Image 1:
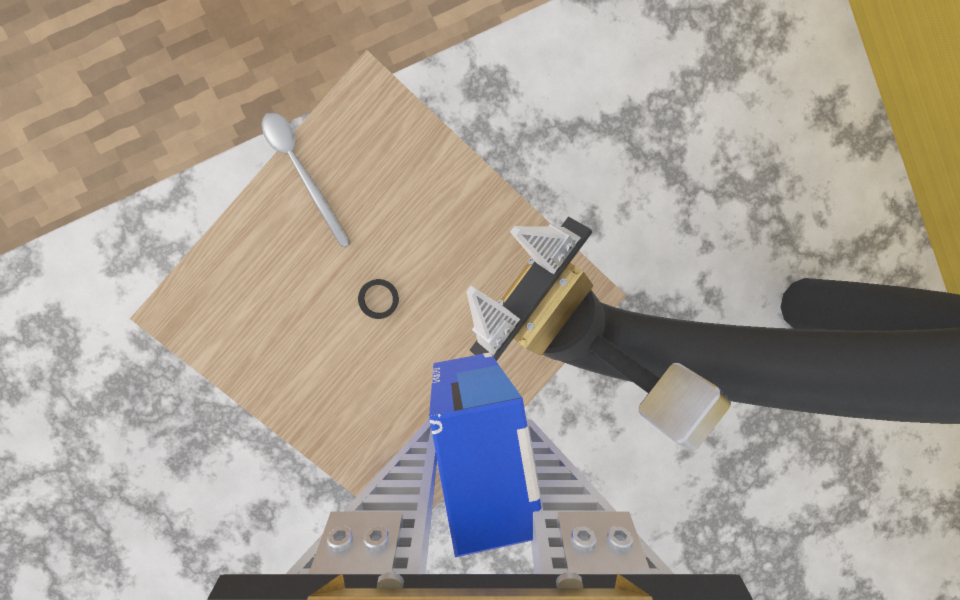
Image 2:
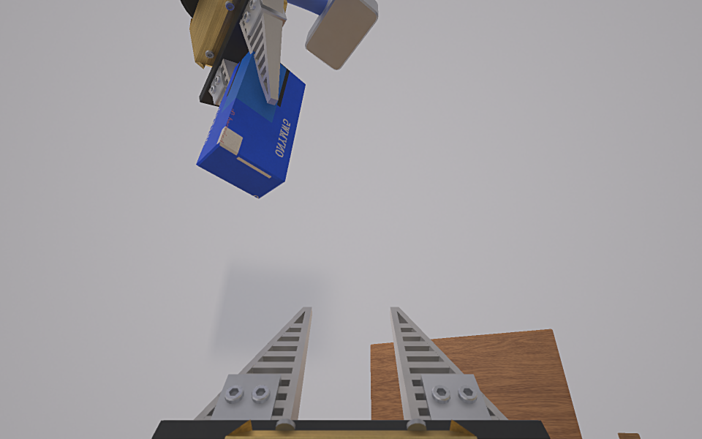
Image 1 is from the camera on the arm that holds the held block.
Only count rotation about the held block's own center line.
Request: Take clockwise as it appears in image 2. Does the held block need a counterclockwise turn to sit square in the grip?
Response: yes

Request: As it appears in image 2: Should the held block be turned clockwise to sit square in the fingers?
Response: no
